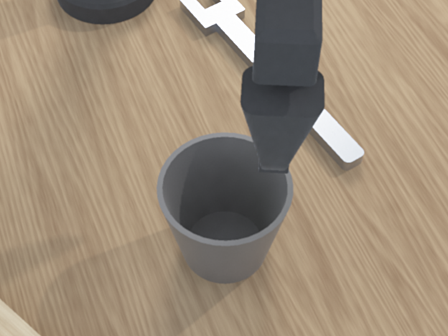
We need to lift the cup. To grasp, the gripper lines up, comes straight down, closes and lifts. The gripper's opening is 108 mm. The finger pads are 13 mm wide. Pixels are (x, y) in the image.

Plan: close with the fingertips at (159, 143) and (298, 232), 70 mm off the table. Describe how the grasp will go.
It's held firmly, and lifts cleanly.
